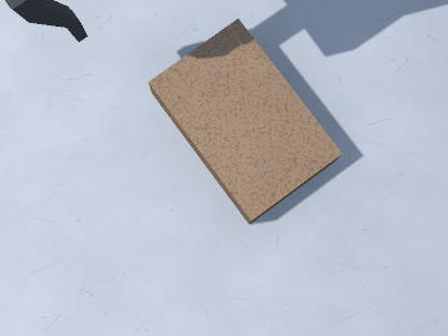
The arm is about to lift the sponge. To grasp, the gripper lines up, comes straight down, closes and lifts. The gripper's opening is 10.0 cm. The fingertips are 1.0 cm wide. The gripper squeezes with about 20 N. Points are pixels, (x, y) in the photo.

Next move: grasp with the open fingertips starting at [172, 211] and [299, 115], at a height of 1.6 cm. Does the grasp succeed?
No.
